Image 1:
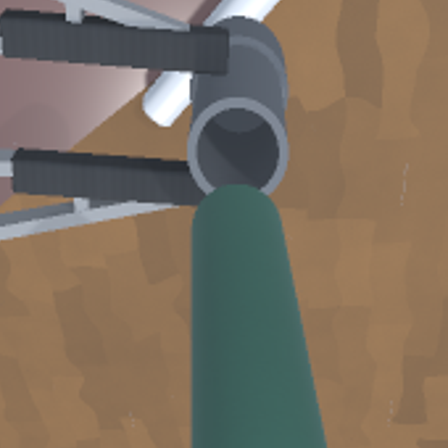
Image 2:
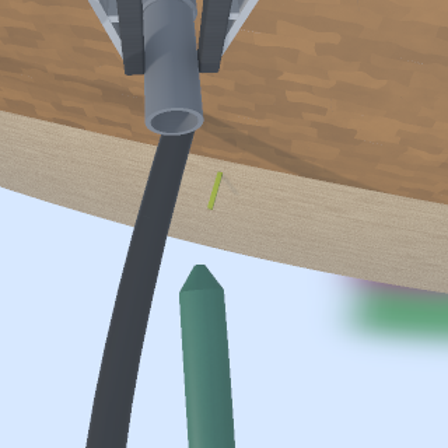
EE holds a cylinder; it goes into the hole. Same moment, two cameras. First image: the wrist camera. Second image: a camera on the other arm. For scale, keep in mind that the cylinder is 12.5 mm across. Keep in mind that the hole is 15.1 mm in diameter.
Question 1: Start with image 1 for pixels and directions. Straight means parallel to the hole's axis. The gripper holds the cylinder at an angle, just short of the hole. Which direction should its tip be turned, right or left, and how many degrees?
Right, 2.4 degrees

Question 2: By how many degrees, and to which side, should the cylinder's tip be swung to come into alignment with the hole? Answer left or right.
2.4 degrees, right

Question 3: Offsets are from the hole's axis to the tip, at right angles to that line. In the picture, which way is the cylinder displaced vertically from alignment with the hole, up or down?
Up

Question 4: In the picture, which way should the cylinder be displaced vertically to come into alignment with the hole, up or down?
Down

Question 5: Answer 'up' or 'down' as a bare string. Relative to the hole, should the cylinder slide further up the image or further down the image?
down
